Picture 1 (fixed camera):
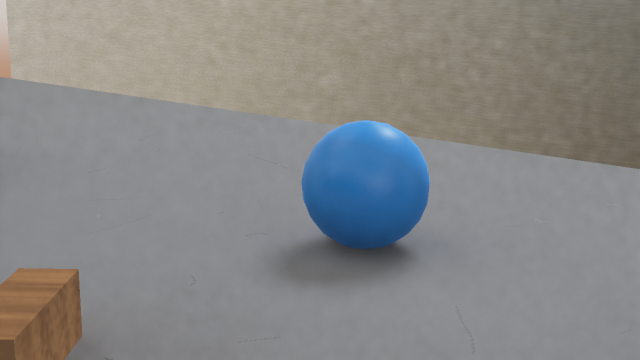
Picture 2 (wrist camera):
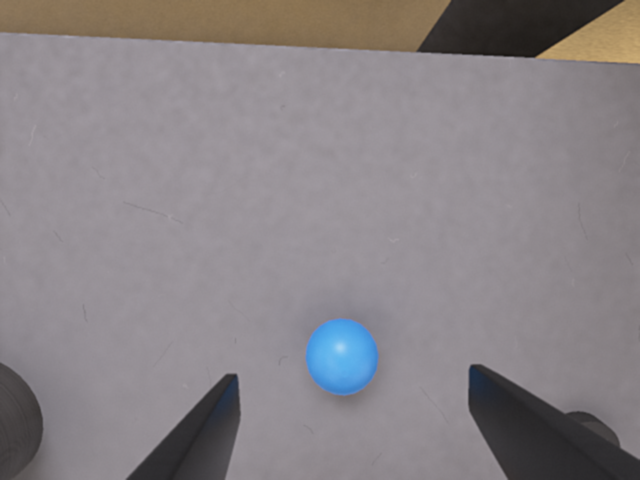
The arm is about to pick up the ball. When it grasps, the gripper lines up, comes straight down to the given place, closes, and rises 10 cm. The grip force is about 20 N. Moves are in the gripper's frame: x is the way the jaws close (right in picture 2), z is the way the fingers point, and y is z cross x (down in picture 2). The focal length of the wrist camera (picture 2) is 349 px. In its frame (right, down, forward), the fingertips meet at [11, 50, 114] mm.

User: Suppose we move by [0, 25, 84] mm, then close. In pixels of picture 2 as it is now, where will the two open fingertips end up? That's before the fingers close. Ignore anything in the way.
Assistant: [273, 354] and [403, 349]

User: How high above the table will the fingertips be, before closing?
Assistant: 26 mm

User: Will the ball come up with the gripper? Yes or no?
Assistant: Yes
